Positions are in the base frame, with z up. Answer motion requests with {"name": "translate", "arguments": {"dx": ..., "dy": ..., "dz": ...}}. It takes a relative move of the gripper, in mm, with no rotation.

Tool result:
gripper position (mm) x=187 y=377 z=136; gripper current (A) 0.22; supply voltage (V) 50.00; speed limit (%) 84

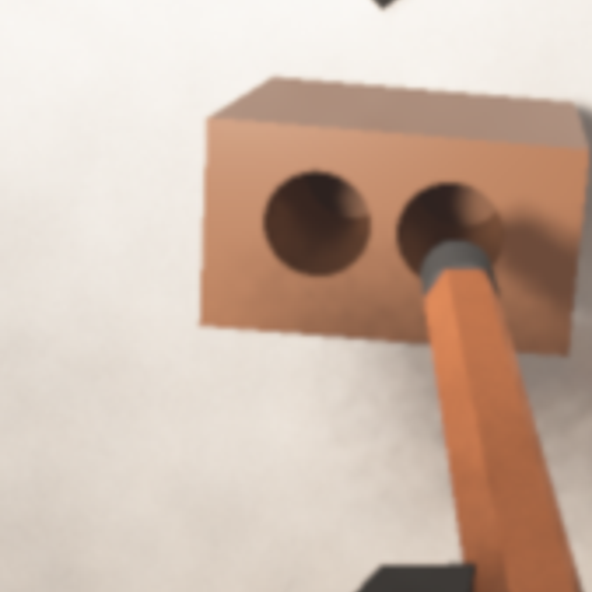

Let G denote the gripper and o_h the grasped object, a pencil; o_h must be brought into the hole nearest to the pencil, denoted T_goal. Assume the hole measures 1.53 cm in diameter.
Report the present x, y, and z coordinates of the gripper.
x=187 y=377 z=136
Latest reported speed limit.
84%
